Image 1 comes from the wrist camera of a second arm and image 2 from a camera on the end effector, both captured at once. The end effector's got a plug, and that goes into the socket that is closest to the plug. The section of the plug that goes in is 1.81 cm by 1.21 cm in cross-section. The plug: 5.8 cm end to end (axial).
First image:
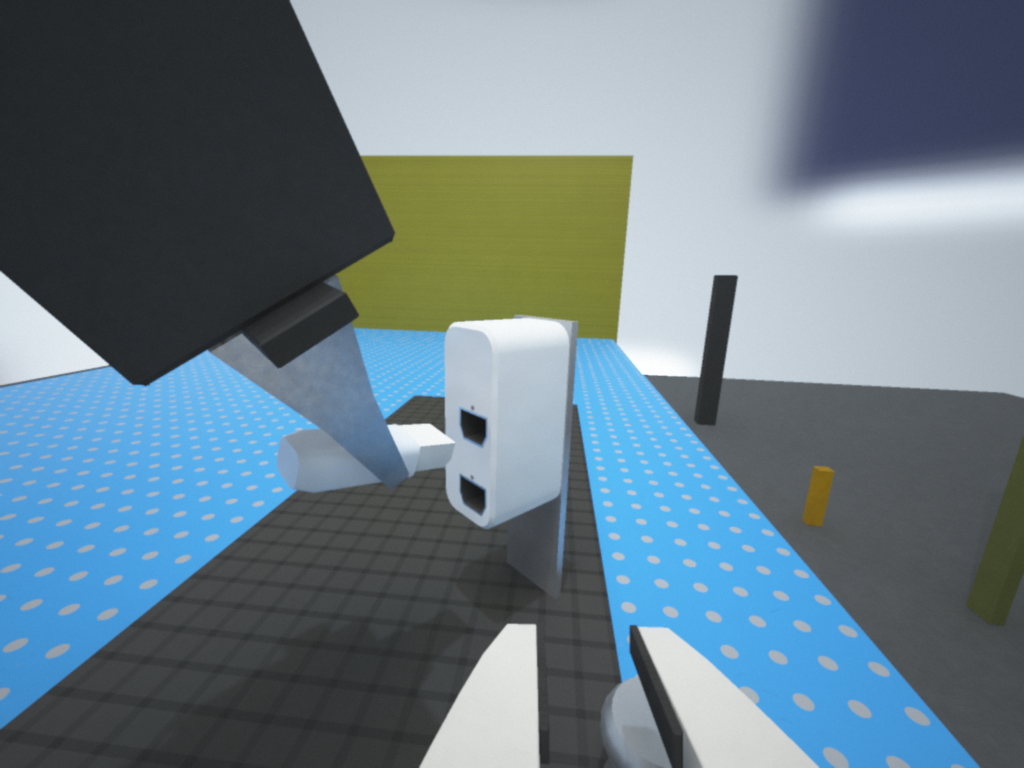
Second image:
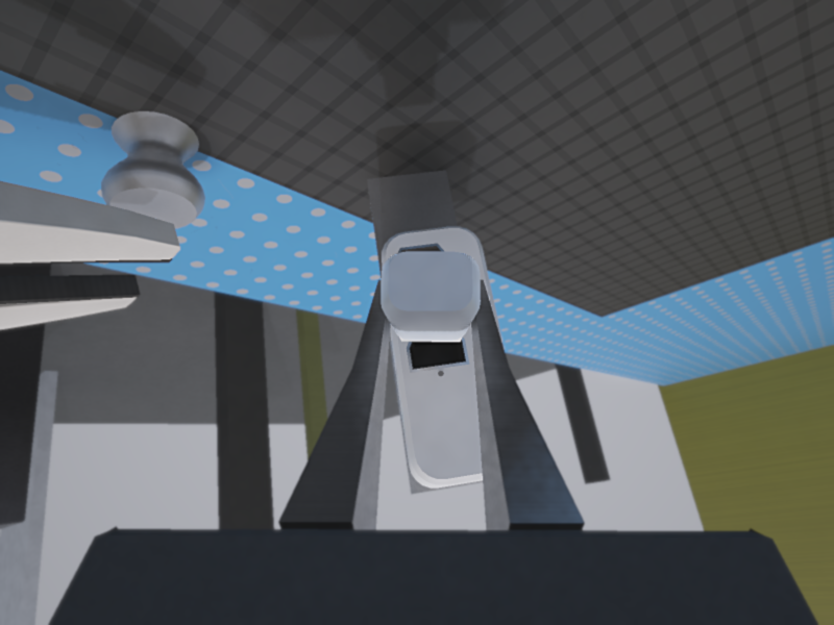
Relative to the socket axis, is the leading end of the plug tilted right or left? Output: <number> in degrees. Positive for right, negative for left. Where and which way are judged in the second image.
+1

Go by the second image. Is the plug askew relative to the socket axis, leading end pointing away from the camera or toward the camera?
Away

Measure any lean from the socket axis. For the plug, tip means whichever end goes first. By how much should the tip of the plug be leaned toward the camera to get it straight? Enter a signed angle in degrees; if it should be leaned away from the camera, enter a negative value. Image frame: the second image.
11°

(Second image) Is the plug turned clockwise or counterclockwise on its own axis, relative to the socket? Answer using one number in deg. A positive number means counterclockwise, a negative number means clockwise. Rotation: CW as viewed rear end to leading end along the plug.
-9
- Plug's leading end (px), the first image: (439, 446)
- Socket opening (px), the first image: (472, 427)
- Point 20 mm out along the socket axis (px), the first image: (433, 437)
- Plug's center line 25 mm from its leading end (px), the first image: (383, 452)
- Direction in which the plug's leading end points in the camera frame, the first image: [0.68, 0.02, 0.74]
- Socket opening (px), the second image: (436, 348)
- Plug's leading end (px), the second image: (430, 322)
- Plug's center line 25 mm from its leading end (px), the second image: (430, 308)
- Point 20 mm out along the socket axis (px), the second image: (440, 329)
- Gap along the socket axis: 18.7 mm
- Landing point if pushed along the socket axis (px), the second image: (428, 339)
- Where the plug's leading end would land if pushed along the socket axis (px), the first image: (475, 436)

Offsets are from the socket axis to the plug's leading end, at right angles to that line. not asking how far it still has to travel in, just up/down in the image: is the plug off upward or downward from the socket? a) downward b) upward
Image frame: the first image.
a

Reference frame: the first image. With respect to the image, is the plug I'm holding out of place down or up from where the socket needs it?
down
